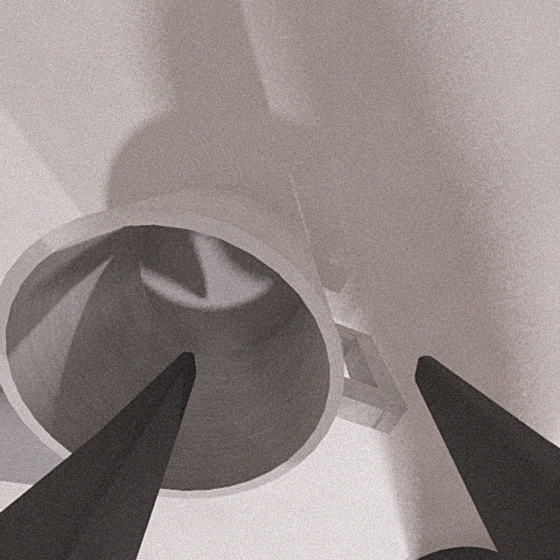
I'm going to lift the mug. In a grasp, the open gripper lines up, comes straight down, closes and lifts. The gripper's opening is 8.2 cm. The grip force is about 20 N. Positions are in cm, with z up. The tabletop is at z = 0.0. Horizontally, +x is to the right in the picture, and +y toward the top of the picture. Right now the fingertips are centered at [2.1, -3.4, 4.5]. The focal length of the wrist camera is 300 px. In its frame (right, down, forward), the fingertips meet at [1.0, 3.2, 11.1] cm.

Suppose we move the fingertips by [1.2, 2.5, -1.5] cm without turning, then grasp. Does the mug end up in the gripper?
Yes
